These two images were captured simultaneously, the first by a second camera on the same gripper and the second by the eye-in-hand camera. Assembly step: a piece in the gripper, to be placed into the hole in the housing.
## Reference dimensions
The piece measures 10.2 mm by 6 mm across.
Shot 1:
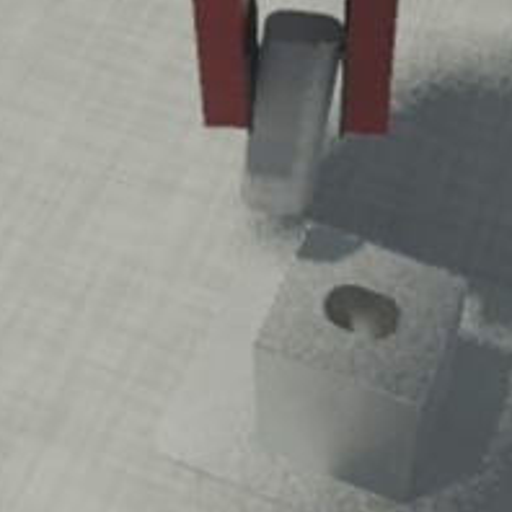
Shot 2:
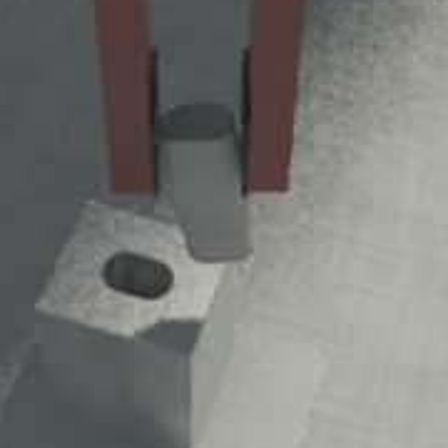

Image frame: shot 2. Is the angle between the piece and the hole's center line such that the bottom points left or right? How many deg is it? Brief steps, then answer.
Bottom at (221, 245)
30 mm back along its center line: (198, 141)
If it were straight, that would be at (224, 122)
The difference has a component of 26.4 px left
At about 7.79 px/mm, that's 26.4 / 7.79 = 3.4 mm
Its top leans asin(3.4 / 30) = 7° that way, so its bottom points right
Answer: right, 7°
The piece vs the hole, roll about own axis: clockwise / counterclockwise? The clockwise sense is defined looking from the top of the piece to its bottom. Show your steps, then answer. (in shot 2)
Across its bottom, its midline runs from (187, 247) to (255, 243)
Matched to the hole, that would run from (189, 237) to (253, 254)
So it's rolled about 20° counterclockwise
Answer: counterclockwise
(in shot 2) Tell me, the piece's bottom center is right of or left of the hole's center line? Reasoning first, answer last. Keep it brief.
Bottom at (221, 245), hole at (137, 275)
Gap along the axis ≈ 19.8 mm
Pushed straight in, it lands at (219, 312)
Its miss has a component of 81.2 px right
Scale that way ≈ 6.3 px/mm
Offset = 81.2 / 6.3 = 12.9 mm
Answer: right
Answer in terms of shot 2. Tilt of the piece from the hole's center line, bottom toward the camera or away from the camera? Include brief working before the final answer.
If it were straight, the piece would be seen about 32° from end-on
It's seen about 27° from end-on
Its top leans 32 - 27 = 5° toward the camera, so its bottom points away from the camera
Answer: away
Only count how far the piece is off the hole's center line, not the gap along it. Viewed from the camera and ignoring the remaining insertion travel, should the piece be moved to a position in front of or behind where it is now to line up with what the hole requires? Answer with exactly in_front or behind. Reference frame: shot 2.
behind
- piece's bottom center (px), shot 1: (275, 196)
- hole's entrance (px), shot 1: (362, 310)
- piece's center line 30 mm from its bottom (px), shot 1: (300, 53)
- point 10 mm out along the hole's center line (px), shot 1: (365, 278)
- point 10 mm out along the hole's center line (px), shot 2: (135, 242)
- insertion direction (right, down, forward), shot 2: [-0.04, 0.63, 0.78]
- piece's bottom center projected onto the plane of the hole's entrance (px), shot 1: (277, 265)
